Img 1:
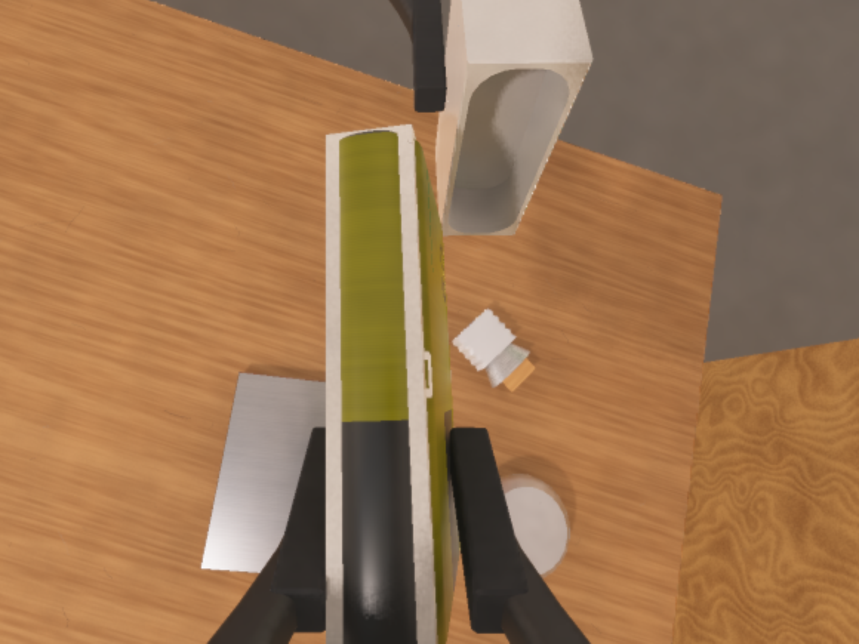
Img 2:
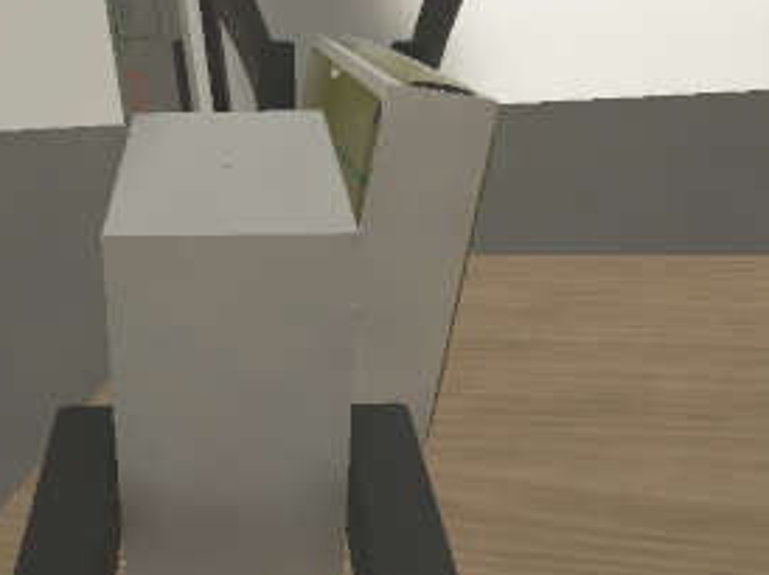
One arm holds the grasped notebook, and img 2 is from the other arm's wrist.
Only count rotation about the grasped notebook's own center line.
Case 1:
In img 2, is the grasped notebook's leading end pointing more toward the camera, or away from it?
Toward

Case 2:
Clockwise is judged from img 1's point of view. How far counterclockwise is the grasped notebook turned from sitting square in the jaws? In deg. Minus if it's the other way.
9.7

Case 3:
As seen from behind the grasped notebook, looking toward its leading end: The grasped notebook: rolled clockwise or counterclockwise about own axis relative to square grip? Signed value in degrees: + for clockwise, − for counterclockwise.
-9.7
